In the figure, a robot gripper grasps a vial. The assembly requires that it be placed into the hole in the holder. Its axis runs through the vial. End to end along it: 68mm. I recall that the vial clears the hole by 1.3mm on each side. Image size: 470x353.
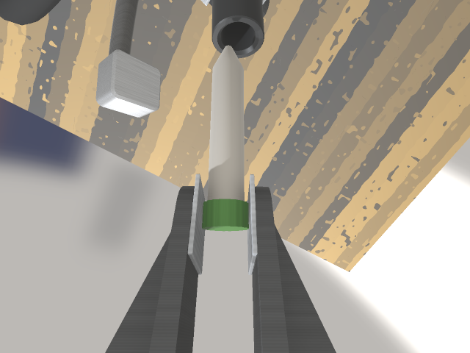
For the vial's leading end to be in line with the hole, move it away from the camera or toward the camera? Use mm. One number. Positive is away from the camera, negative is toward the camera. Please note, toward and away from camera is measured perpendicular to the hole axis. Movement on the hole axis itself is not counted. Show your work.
Tip at (228, 48), hole at (238, 39)
Gap along the axis ≈ 6.0 mm
Pushed straight in, it lands at (228, 35)
Its miss has a component of 4.1 px toward the camera
Scale that way ≈ 2.08 px/mm
Offset = 4.1 / 2.08 = 2.0 mm
=> 2.0

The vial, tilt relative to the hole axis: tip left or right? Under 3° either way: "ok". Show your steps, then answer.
Tip at (228, 48)
50 mm back along its center line: (226, 173)
If it were straight, that would be at (229, 173)
The difference has a component of 2.6 px left
At about 3.09 px/mm, that's 2.6 / 3.09 = 0.8 mm
Its rear end leans asin(0.8 / 50) = 1° that way, so its tip points right
=> ok

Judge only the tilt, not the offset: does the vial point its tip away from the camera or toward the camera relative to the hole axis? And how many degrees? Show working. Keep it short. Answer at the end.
If it were straight, the vial would be seen about 46° from end-on
It's seen about 46° from end-on
Its rear end leans 46 - 46 = 0°
=> 0°
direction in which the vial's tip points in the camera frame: [0.01, -0.95, 0.30]
